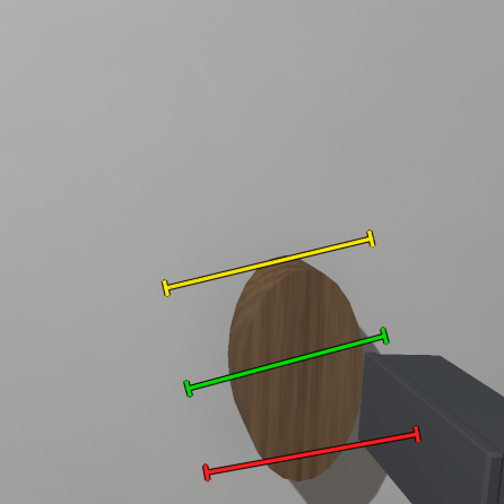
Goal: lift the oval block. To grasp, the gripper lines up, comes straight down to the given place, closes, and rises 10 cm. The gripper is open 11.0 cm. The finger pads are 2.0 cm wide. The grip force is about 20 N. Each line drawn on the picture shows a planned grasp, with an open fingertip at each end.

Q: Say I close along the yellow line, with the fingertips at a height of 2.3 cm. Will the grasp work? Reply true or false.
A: false
